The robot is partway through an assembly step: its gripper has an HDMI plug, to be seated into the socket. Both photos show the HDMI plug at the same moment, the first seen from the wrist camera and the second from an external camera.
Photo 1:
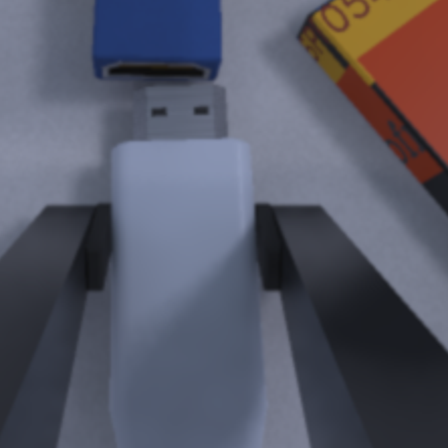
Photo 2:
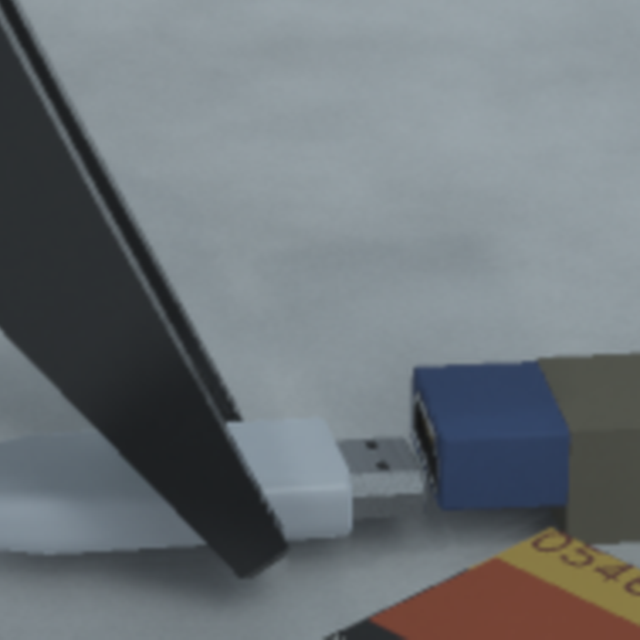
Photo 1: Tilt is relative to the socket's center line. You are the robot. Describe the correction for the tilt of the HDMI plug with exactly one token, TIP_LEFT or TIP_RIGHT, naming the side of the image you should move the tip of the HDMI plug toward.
TIP_RIGHT

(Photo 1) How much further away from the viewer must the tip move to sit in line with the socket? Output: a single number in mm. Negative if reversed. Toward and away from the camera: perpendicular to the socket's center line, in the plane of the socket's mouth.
-2.5

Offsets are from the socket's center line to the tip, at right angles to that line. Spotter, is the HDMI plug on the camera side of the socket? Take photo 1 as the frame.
No

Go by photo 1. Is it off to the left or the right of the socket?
right
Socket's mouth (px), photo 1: (156, 70)
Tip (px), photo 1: (179, 88)
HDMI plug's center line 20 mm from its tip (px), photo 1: (183, 222)
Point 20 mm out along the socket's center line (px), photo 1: (154, 204)
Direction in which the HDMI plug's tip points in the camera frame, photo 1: [-0.03, -0.92, 0.39]
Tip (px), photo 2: (413, 471)
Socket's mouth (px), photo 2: (425, 437)
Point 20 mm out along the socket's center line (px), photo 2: (254, 445)
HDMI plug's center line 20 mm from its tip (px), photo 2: (242, 481)
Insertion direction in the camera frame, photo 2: [1.00, -0.04, 0.05]
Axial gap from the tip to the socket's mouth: 2.0 mm
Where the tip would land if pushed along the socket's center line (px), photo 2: (430, 470)
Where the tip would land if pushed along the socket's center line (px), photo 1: (179, 76)

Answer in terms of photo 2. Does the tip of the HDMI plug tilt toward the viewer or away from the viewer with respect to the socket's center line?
Away
